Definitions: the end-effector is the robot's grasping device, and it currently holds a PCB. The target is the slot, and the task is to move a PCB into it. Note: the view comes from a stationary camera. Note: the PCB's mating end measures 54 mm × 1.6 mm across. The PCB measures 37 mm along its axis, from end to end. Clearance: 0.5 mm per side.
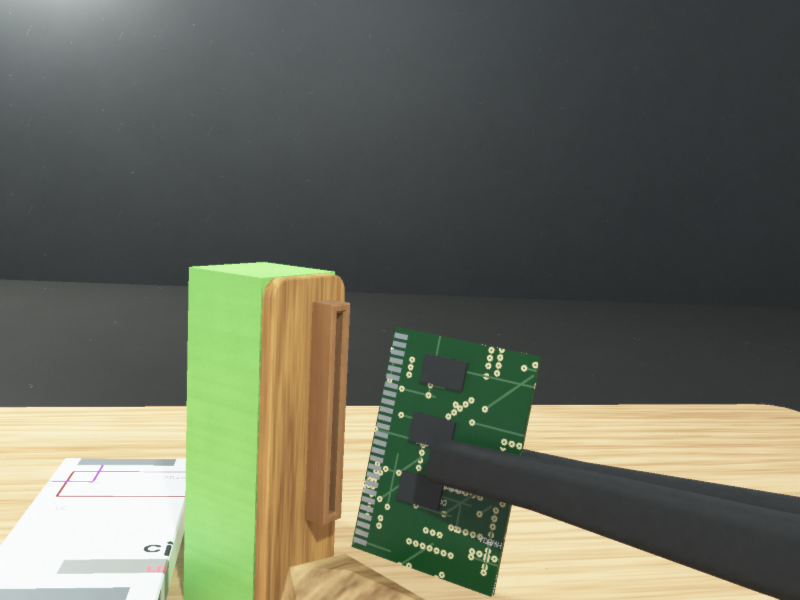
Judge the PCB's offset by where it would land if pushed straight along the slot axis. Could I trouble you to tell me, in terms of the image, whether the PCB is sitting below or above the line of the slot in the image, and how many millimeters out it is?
Below, 3 mm

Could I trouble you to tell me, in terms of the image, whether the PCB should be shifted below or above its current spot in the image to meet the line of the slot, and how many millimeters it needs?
Above, 3 mm

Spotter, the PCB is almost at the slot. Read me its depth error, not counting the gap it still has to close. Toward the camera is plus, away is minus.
+11 mm

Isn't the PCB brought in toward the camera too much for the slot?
Yes

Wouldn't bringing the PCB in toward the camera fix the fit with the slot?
No

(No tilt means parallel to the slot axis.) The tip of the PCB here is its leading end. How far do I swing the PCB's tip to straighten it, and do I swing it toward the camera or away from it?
7.2°, away from the camera

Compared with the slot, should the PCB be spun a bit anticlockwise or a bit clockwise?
anticlockwise

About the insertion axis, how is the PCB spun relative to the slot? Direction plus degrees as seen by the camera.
CW 11.9°
